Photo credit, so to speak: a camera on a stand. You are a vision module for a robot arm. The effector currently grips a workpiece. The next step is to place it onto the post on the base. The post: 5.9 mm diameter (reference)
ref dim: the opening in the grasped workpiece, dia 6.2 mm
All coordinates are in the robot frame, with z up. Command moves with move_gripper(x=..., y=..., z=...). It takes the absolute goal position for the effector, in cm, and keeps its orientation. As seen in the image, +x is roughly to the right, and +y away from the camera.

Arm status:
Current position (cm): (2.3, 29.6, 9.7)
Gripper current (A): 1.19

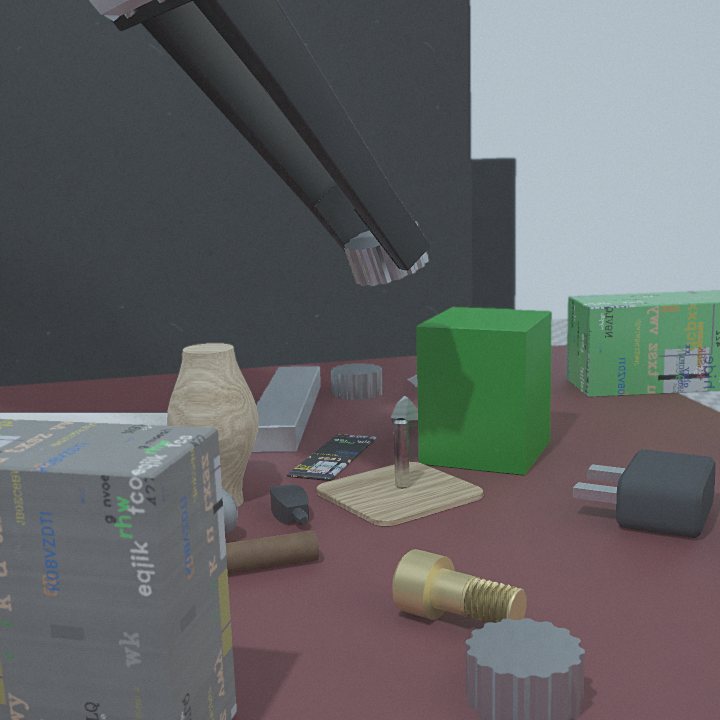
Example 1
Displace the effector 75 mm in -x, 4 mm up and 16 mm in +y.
move_gripper(x=-5.2, y=31.2, z=10.1)

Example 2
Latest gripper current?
1.19 A
